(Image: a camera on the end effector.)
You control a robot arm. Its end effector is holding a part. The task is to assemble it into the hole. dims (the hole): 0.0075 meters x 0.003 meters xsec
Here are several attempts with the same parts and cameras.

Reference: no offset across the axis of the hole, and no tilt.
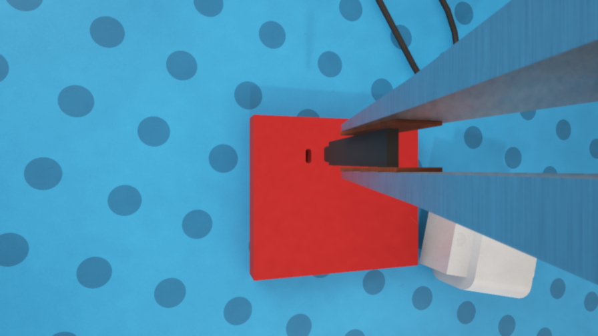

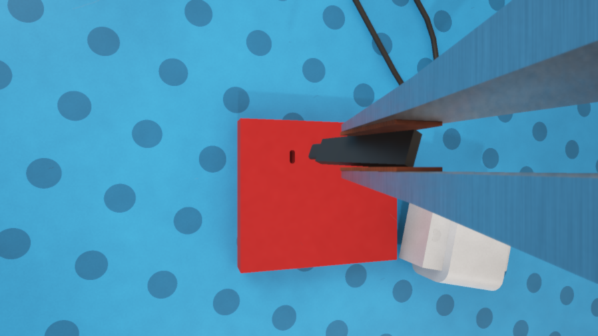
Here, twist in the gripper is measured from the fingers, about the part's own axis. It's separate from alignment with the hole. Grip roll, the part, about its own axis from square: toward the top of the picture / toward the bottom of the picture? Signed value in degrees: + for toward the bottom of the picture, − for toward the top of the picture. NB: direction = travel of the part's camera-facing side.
-21
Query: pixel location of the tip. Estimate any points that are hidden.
[312, 151]
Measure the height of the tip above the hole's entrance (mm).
40.6

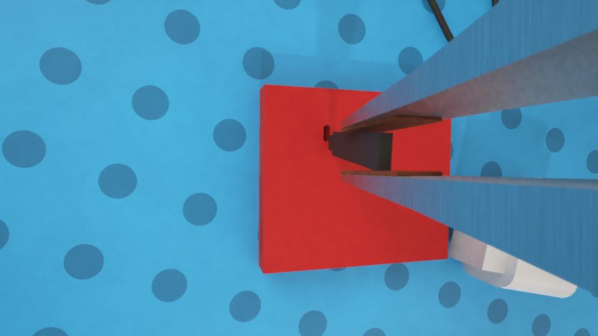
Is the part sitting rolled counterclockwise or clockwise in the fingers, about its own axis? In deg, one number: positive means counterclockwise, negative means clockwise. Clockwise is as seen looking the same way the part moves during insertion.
0
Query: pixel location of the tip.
[331, 142]
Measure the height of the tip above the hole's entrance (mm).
0.5

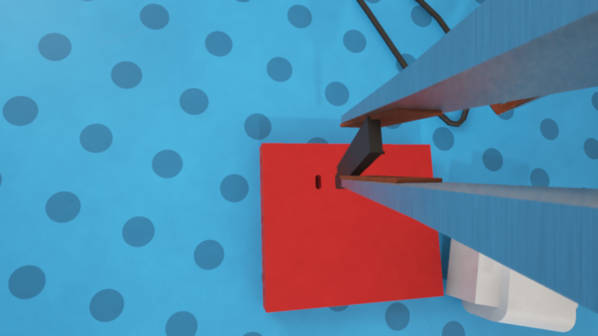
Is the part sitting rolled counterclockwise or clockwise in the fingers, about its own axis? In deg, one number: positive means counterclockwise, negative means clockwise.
-2
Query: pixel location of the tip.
[337, 181]
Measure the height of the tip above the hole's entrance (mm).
23.4

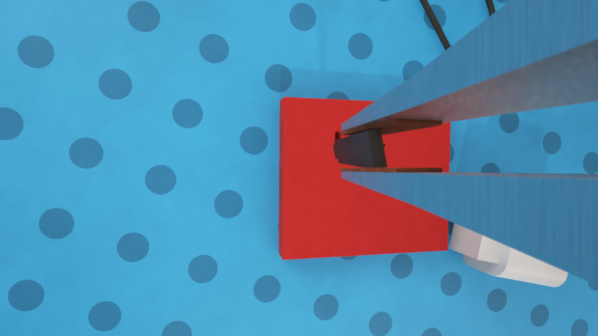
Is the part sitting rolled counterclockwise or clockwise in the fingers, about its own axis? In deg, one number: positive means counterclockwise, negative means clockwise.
11
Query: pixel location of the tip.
[336, 151]
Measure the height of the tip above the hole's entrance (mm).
21.5

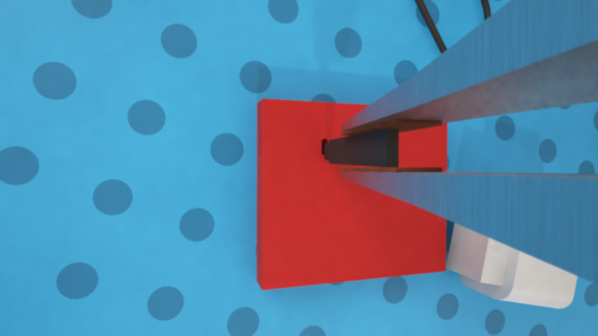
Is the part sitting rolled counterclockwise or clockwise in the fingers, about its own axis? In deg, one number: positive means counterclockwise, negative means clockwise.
0
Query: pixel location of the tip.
[326, 152]
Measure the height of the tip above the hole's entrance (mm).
0.2

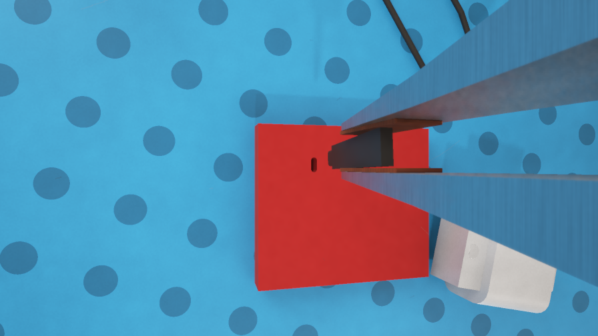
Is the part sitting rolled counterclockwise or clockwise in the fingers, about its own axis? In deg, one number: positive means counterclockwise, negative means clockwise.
1
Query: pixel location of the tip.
[330, 158]
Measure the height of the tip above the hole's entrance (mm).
20.6
